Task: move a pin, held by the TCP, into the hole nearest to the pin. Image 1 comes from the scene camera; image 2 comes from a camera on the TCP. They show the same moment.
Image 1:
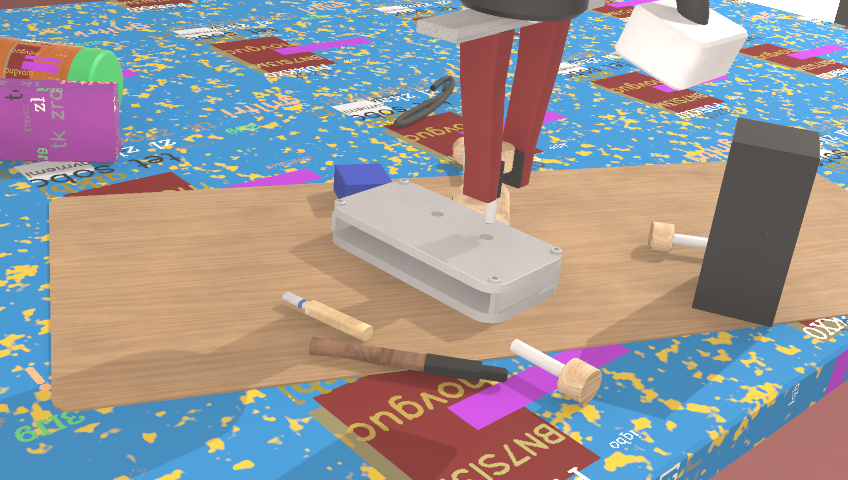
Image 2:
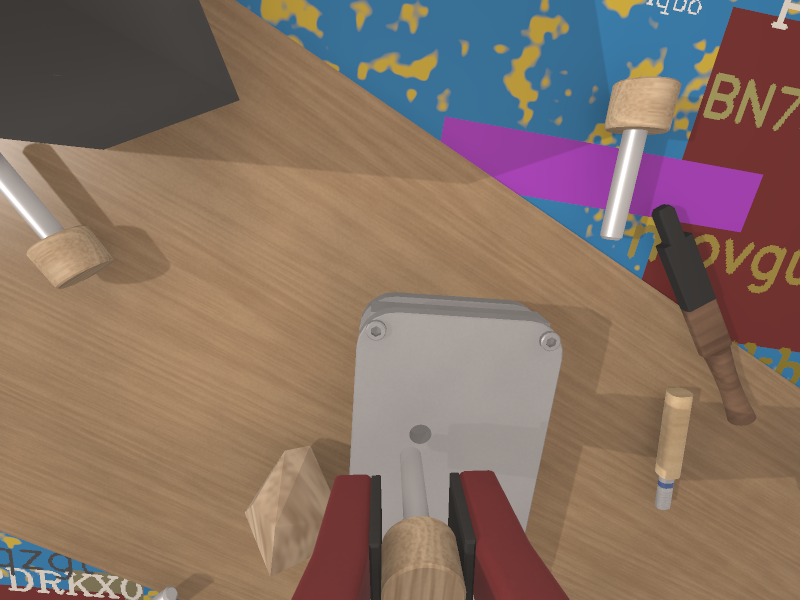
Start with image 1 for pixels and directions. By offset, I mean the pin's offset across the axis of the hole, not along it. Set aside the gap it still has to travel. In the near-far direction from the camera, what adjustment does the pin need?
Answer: Move it nearer the camera.
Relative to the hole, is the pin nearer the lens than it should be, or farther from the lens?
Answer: Farther
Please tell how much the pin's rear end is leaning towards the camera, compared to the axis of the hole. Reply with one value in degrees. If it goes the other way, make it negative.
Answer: -0.1
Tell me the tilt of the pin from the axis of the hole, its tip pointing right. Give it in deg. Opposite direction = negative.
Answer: 0.0
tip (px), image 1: x=488, y=222
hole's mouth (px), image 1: x=486, y=236
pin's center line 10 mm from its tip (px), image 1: x=490, y=205
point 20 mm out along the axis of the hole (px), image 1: x=490, y=203
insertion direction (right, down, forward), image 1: [-0.09, 0.90, 0.44]
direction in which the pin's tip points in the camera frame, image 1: [-0.09, 0.90, 0.44]
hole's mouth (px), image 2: x=420, y=434
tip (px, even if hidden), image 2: x=410, y=453
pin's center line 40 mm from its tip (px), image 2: x=422, y=578
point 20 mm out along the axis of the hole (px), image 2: x=426, y=478
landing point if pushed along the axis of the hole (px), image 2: x=408, y=439
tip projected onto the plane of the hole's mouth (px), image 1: x=487, y=233
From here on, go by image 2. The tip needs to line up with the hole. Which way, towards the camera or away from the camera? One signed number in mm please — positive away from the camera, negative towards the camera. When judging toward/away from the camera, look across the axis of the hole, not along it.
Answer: -2
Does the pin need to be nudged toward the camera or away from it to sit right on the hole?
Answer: Toward it
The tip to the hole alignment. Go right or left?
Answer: right
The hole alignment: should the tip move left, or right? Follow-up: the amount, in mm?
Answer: right, 4 mm
